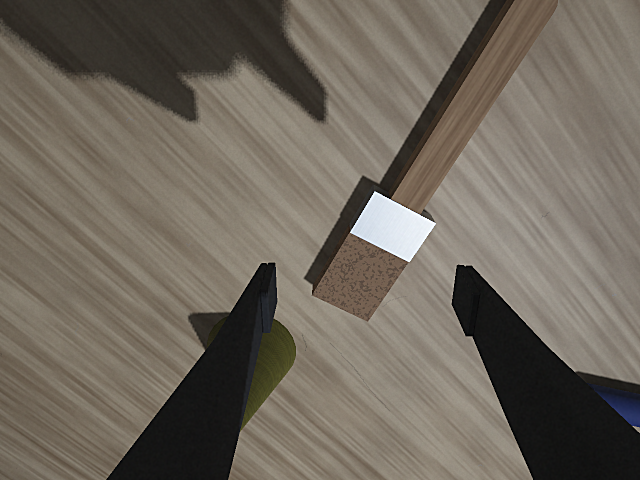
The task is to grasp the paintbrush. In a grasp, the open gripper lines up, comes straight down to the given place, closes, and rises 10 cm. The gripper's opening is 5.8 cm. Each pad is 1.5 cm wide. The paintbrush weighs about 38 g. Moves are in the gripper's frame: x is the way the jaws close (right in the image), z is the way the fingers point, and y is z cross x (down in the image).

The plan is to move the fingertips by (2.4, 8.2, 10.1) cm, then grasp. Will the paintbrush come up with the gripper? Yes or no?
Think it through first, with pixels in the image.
Open fingertips: (342, 320) and (438, 322)
Their height above the table: 0.5 cm
Way in: clear.
The fingers overlap it by 0.7 cm from their tips.
They only catch its edge, so the first finger pushes it aside.
Answer: No
